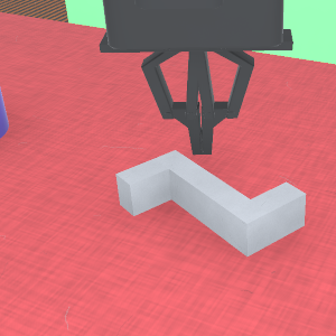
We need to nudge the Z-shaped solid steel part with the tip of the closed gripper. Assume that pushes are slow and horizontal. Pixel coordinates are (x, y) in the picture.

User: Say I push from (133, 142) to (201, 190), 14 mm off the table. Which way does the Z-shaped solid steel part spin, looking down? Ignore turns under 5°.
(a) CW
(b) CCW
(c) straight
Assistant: c

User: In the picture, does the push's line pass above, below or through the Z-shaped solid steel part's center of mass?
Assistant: Through it

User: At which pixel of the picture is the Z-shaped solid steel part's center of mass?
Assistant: (208, 199)

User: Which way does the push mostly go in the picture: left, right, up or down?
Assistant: right
